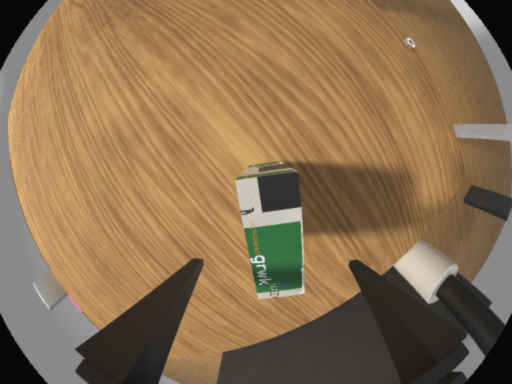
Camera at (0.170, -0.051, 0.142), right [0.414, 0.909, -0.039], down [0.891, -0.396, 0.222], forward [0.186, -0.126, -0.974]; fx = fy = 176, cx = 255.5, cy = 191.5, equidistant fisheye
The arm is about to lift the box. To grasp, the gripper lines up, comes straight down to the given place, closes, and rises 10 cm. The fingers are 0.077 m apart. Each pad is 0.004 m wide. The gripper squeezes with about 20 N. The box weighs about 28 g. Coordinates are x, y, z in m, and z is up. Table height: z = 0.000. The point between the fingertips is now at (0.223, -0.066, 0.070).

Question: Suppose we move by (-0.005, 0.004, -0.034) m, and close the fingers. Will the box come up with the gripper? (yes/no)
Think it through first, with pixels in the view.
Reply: Open fingertips: (220, 225) and (333, 228)
Their height above the table: 0.037 m
Way in: clear.
The fingers overlap it by 0.041 m from their tips.
Width at the pads: 0.025 m
Once gripped, the pads press on it head-on.
Weight: about 28 g
Center of mass: (271, 215), 0.010 m horizontally from the middle of where it's gripped
The pads can hold that.
Answer: yes
